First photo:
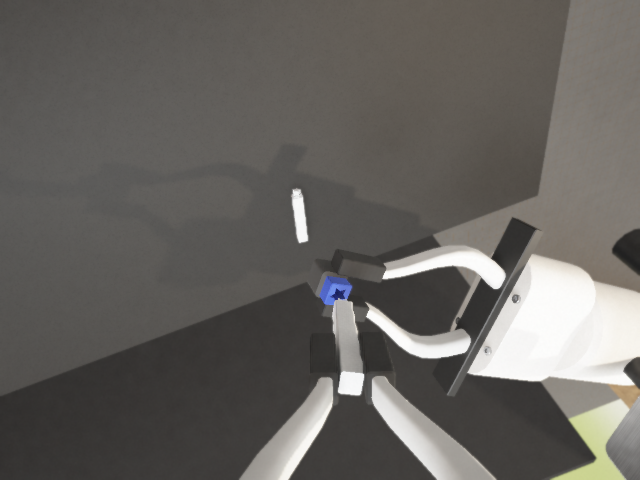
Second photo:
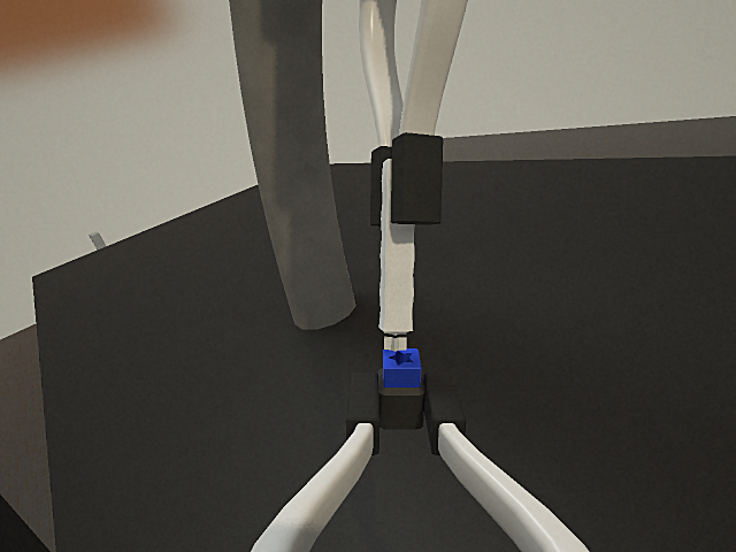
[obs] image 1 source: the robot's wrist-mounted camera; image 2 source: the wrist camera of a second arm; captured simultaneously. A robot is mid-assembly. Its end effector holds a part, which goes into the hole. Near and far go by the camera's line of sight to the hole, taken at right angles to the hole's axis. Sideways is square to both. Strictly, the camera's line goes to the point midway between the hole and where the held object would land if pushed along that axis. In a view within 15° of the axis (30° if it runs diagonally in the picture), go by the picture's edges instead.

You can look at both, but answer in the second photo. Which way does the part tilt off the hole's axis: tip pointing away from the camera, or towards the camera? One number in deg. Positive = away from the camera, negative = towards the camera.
-21
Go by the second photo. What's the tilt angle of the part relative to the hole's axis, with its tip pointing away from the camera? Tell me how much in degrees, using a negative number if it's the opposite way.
-21
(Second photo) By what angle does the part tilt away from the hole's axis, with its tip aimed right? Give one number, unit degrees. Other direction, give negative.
0
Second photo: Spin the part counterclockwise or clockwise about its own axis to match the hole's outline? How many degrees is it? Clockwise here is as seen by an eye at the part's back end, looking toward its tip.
11° clockwise
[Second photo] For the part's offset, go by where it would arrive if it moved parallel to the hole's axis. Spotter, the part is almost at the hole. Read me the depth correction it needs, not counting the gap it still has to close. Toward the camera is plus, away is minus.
-0.9 mm
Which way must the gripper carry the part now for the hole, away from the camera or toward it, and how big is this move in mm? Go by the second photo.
Away from the camera, 0.9 mm.
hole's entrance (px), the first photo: [338, 295]
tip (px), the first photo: [341, 303]
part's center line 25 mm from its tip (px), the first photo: [344, 332]
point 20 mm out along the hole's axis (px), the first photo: [356, 320]
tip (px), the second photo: [395, 349]
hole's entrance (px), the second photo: [401, 357]
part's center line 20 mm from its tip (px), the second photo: [396, 283]
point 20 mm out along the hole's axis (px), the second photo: [403, 300]
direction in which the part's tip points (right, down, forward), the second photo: [-0.02, 1.00, 0.06]
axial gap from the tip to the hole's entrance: 3.7 mm
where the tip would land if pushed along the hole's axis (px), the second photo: [395, 359]
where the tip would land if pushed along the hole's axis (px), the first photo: [338, 299]
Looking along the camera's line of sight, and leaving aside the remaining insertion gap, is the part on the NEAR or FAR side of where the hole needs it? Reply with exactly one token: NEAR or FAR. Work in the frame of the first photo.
FAR
